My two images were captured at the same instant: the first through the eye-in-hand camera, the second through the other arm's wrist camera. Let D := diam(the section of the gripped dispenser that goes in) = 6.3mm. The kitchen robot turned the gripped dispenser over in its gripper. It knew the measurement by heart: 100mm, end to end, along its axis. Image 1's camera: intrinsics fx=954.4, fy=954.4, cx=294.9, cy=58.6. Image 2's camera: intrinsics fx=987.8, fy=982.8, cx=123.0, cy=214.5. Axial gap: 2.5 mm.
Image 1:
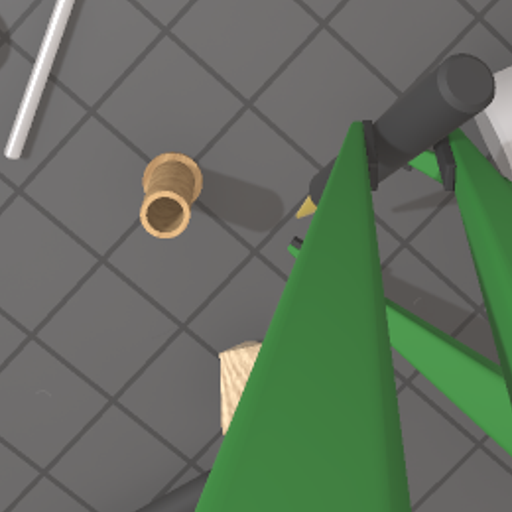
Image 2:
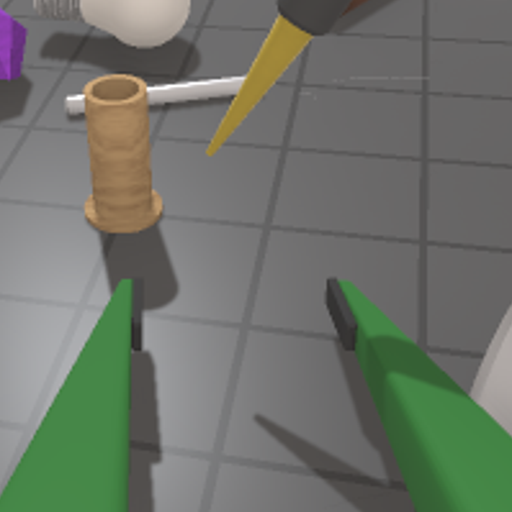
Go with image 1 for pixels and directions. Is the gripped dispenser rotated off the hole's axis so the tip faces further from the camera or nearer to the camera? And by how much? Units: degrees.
further, 31°
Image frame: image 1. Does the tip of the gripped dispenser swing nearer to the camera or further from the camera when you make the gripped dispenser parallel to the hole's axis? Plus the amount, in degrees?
nearer, 31°
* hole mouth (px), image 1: (165, 214)
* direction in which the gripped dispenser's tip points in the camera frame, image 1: [-0.25, 0.35, 0.90]
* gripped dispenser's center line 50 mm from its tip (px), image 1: (363, 164)
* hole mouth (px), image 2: (115, 89)
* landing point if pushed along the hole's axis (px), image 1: (297, 212)
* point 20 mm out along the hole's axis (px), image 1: (158, 244)
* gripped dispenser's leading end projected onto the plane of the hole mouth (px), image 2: (209, 167)
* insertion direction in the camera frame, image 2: [0.06, 0.81, 0.58]
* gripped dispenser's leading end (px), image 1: (298, 215)
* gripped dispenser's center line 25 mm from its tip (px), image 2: (296, 26)
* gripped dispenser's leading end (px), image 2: (209, 154)
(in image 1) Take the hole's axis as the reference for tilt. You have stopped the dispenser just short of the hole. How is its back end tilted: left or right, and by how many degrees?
Right, 11°
